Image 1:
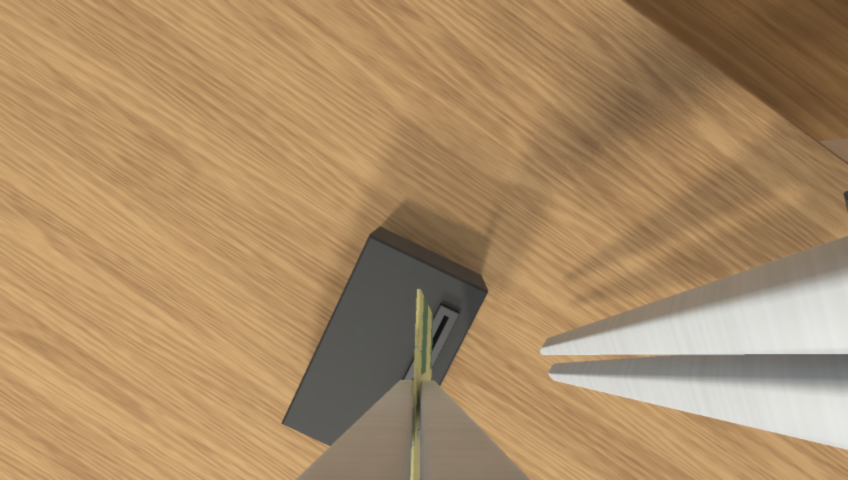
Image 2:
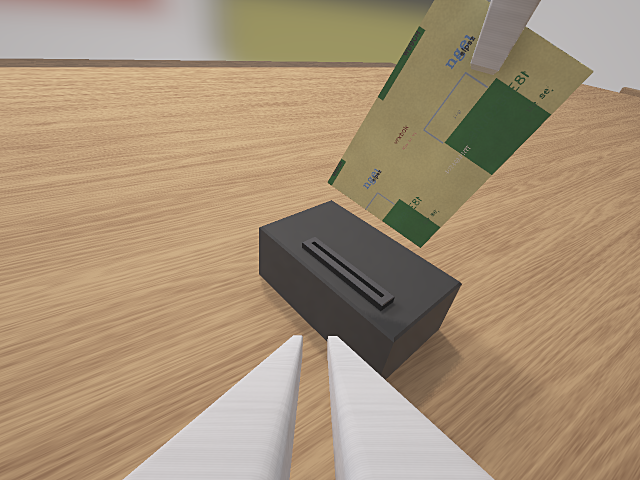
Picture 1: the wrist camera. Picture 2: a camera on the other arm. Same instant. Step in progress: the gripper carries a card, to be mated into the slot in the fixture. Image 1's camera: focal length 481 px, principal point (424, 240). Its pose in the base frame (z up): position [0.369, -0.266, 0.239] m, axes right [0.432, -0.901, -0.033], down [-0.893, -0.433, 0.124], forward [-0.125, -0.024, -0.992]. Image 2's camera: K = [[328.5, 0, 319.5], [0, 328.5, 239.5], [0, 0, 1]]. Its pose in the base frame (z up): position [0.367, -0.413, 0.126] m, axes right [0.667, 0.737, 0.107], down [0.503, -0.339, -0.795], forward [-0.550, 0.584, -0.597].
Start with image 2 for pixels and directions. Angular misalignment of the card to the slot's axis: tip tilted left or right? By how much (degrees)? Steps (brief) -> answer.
Tip at (373, 214)
50 mm back along its center line: (443, 123)
If it were straight, that would be at (400, 105)
The difference has a component of 46.6 px right
At about 2.66 px/mm, that's 46.6 / 2.66 = 17.5 mm
Its back end leans asin(17.5 / 50) = 20° that way, so its tip points left
Final answer: Left, 20°
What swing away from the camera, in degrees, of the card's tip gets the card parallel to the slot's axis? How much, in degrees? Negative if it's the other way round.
-2
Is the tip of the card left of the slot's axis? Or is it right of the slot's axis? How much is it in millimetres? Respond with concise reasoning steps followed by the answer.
Tip at (373, 214), slot at (345, 267)
Gap along the axis ≈ 40.9 mm
Pushed straight in, it lands at (358, 277)
Its miss has a component of 15.2 px right
Scale that way ≈ 1.8 px/mm
Offset = 15.2 / 1.8 = 8.4 mm
Final answer: Right, 8.4 mm
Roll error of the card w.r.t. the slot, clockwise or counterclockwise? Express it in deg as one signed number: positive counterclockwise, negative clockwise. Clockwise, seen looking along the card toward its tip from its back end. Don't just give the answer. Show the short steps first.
Across its tip, its midline runs from (329, 184) to (418, 246)
Matched to the slot, that would run from (341, 179) to (410, 255)
So it's rolled about 25° counterclockwise
Final answer: +25
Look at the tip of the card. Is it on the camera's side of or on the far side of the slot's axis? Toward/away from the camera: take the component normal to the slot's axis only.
Camera's side
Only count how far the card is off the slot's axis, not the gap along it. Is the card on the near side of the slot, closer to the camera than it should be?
Yes
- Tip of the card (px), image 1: (430, 380)
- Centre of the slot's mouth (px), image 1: (422, 364)
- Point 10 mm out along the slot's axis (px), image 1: (422, 372)
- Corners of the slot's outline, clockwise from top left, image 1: (444, 314), (449, 317), (401, 412), (396, 409)
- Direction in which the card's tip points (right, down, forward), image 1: [0.06, 0.23, 0.97]
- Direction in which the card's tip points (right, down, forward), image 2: [-0.43, 0.65, 0.62]
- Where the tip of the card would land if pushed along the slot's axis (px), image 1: (431, 346)
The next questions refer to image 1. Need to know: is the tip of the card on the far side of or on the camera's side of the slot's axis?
Camera's side
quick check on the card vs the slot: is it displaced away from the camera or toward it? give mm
toward the camera, 9.6 mm
